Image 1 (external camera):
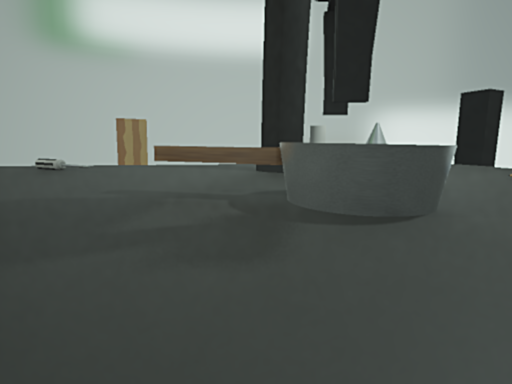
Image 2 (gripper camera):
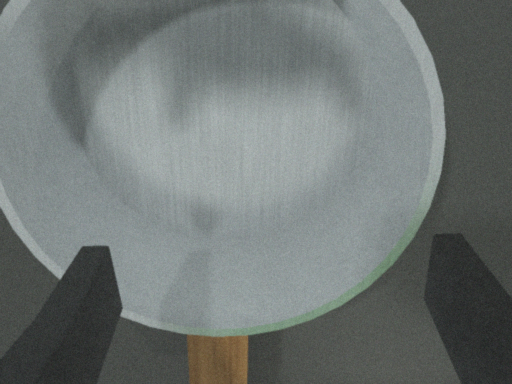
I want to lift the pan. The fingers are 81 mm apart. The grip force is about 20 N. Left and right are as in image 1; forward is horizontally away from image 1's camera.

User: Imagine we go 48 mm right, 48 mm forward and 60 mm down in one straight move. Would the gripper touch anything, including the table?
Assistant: Yes.
